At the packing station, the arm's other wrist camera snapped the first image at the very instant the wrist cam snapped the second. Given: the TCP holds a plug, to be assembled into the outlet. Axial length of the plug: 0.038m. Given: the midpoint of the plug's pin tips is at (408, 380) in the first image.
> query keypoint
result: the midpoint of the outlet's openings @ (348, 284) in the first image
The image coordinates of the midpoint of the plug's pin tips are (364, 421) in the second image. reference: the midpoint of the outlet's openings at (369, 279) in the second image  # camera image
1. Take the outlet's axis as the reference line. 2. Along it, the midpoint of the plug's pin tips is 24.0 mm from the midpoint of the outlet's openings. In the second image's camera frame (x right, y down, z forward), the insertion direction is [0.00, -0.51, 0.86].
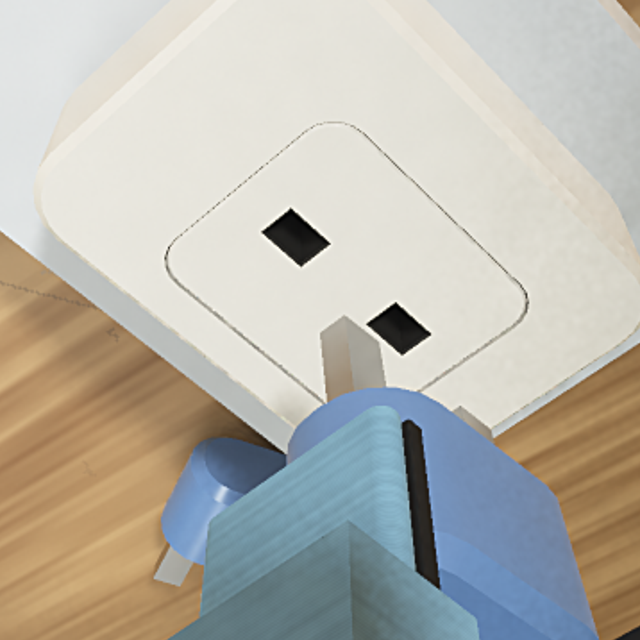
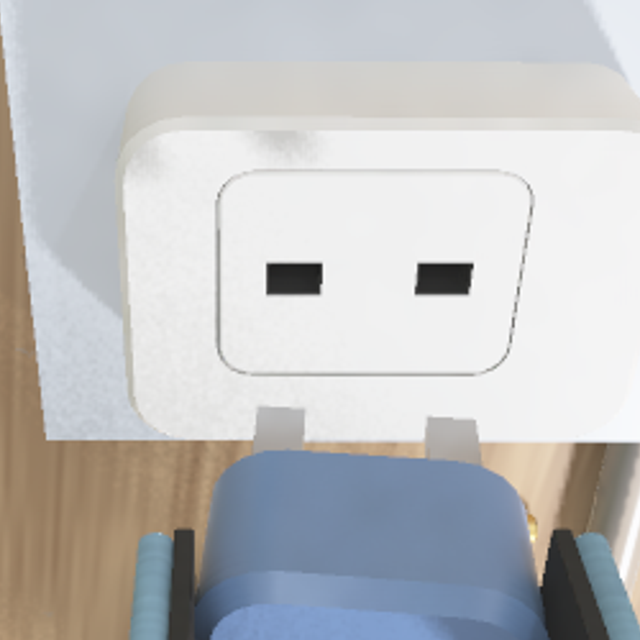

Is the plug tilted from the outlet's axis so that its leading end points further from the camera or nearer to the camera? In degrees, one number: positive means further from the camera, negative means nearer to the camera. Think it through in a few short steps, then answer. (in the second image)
If it were straight, the plug would be seen about 41° from end-on
It's seen about 40° from end-on
Its tail end leans 41 - 40 = 1° nearer to the camera, so its leading end points further from the camera
=> 1
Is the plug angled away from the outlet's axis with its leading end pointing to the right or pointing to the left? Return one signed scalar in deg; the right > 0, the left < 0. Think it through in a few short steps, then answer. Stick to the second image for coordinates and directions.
Leading end at (364, 421)
30 mm back along its center line: (366, 602)
If it were straight, that would be at (393, 605)
The difference has a component of 25.8 px to the left
At about 9.26 px/mm, that's 25.8 / 9.26 = 2.8 mm
Its tail end leans asin(2.8 / 30) = 5° that way, so its leading end points to the right
=> 5
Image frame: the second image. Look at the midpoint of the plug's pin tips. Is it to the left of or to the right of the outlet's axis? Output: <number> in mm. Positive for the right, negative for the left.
-4.0
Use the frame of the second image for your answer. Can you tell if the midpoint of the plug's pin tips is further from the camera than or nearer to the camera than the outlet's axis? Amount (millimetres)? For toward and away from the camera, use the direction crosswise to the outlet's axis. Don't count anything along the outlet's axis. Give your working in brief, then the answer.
The second image: leading end at (364, 421), outlet at (369, 279)
The first image: leading end at (408, 380), outlet at (348, 284)
Let g be the gap along the axis, d the offset away from the second image's camera, and s the offset to the right in the second image
s ≈ -4.0 mm
In the second image it looks 18.3 mm out along the axis: 0.56 g + 0.83 d + 0.02 s = 18.3
In the first image it looks 12.2 mm out along the axis: 0.58 g - 0.64 d - 0.51 s = 12.2
Solving: g = 24.0 mm, d = 5.9 mm
=> Further, 5.9 mm
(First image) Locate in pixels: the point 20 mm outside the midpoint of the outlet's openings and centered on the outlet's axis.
(353, 375)
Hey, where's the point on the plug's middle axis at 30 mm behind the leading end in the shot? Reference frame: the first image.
(445, 585)
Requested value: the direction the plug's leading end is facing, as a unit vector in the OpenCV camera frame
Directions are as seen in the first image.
[-0.06, -0.57, 0.82]
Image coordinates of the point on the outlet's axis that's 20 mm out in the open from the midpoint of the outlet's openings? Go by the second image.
(385, 362)
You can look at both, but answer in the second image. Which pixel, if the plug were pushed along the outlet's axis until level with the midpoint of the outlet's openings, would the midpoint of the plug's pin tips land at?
(348, 315)
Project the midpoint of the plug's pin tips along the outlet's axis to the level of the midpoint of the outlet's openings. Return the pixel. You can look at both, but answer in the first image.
(395, 269)
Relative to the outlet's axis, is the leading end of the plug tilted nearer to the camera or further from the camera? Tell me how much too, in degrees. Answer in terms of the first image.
Nearer, 5°
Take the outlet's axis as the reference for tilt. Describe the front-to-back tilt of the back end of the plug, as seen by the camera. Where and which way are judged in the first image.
Leaning away from the camera
